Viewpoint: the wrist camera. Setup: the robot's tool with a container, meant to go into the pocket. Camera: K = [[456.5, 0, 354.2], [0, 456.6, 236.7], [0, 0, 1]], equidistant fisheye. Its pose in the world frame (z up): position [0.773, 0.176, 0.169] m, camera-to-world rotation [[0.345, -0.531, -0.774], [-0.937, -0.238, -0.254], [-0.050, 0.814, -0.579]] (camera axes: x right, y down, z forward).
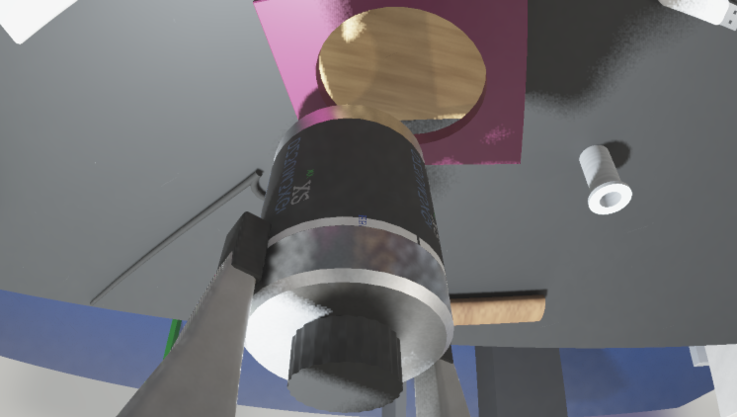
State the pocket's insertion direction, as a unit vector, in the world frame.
[0.06, -0.09, -0.99]

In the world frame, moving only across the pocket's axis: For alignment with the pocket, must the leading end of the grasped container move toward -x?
no

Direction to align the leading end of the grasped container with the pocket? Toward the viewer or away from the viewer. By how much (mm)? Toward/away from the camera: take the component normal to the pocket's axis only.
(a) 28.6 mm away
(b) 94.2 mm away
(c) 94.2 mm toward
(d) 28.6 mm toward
d

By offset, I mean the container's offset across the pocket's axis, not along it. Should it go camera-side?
Yes.

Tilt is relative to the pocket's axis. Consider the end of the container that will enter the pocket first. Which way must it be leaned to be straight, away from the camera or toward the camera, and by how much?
Toward the camera, 12°

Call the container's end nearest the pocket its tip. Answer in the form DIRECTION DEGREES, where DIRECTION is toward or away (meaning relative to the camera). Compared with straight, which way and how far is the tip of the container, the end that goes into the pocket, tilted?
away 12

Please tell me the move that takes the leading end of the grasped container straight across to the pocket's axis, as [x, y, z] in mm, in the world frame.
[30.6, -4.7, 2.2]

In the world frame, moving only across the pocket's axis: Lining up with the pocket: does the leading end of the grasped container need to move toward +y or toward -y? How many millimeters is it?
4.7 mm -y

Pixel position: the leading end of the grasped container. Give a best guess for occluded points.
(349, 167)

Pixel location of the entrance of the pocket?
(400, 83)

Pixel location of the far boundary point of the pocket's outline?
(387, 142)

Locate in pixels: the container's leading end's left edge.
(280, 160)

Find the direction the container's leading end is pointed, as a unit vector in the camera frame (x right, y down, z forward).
[0.00, -0.70, 0.72]

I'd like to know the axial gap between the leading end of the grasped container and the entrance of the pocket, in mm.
17.0

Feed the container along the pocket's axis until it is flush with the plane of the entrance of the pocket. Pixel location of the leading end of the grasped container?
(356, 135)

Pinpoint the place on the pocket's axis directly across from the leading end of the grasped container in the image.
(396, 114)
